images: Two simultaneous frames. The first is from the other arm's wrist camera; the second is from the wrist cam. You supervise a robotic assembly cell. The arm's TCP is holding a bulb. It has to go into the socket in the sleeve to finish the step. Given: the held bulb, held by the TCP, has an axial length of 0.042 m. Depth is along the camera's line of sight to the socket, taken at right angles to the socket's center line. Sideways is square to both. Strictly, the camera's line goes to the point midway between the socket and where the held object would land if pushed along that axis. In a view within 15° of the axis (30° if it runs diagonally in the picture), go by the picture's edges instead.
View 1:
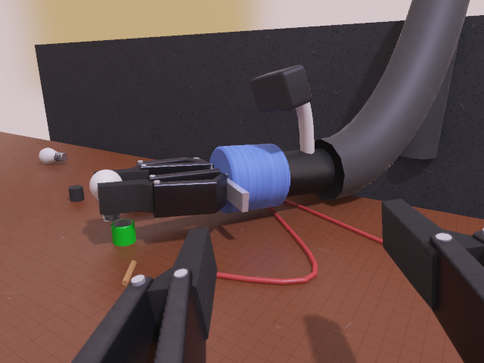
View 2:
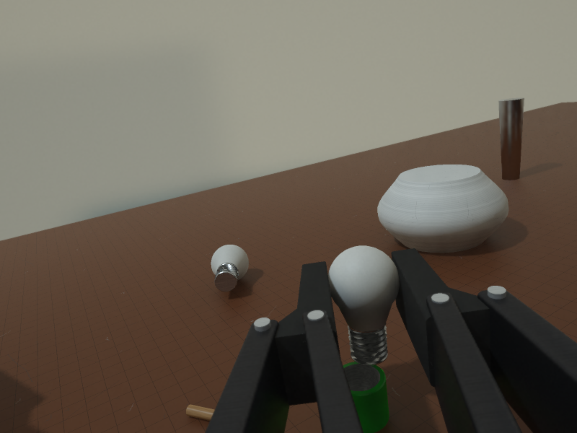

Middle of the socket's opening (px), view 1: (122, 223)
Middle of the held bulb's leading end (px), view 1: (112, 219)
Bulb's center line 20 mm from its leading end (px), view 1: (108, 196)
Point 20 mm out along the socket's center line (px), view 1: (120, 200)
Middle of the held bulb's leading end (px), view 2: (369, 355)
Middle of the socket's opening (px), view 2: (358, 376)
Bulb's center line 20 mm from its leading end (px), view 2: (365, 306)
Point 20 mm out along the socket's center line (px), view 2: (353, 327)
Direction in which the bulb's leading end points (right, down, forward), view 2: [0.12, 0.96, 0.24]
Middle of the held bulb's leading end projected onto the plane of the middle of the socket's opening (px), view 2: (369, 362)
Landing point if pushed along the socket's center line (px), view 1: (112, 222)
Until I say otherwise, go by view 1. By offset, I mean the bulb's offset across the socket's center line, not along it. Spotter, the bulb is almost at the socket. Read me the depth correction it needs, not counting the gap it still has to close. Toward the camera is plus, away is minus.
+4 mm
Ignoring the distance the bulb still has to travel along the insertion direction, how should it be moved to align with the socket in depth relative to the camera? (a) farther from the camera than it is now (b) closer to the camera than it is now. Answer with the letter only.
b
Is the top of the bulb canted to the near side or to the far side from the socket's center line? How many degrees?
1.1 degrees to the far side
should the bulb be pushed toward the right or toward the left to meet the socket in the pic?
toward the right
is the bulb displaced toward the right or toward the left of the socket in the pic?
toward the left
